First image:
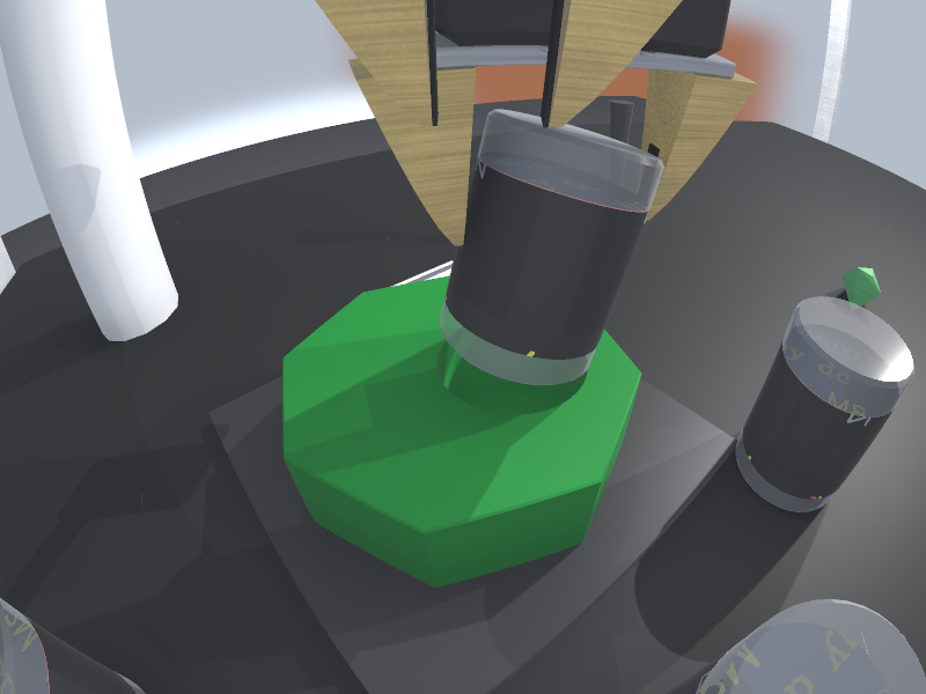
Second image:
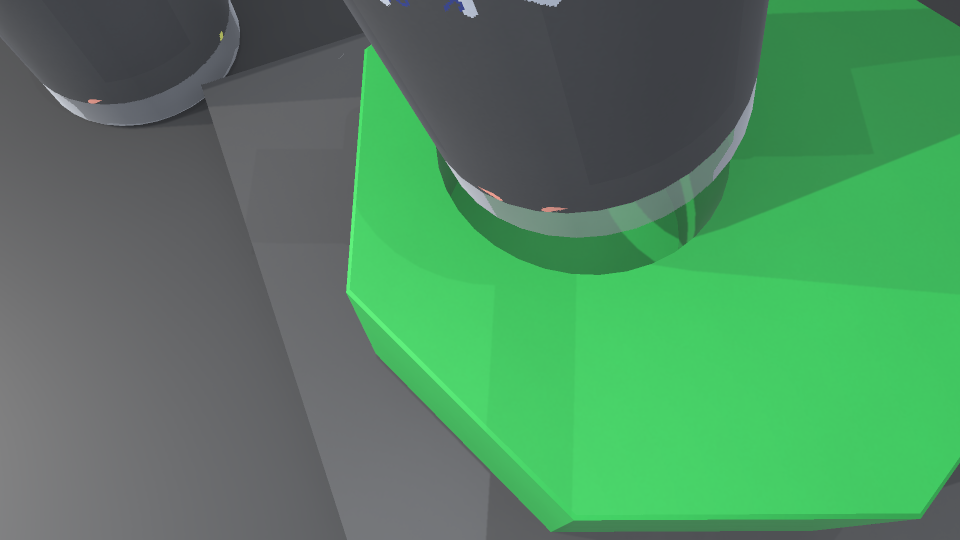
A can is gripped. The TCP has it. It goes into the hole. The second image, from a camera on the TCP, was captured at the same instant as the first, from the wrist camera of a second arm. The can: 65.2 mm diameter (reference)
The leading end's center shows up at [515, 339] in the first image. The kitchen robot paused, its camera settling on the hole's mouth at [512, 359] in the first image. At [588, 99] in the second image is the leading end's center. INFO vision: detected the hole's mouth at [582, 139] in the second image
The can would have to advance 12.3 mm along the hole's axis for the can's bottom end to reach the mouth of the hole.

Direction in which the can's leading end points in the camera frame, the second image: [0.27, 0.35, 0.90]
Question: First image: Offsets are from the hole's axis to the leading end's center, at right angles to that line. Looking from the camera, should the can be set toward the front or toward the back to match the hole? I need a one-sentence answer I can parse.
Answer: It should be set toward the back.
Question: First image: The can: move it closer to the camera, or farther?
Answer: Farther
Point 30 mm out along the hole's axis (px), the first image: [514, 302]
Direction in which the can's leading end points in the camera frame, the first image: [-0.21, 0.82, 0.52]
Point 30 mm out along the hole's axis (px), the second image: [603, 49]
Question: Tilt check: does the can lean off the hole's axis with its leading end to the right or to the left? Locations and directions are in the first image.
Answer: Left
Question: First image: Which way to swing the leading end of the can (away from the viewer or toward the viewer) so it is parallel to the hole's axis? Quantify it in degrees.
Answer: 8° away
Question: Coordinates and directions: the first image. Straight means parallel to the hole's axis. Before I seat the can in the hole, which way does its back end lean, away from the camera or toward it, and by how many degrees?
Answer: Away from the camera, by 8 degrees.
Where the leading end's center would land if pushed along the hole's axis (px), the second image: [581, 132]
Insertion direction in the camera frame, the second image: [0.00, 0.39, 0.92]
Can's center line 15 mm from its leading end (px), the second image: [578, 55]
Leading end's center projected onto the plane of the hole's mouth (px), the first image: [514, 362]
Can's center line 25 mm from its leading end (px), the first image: [532, 287]
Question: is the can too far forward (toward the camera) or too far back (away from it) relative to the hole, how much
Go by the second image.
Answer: too far back, 1.8 mm
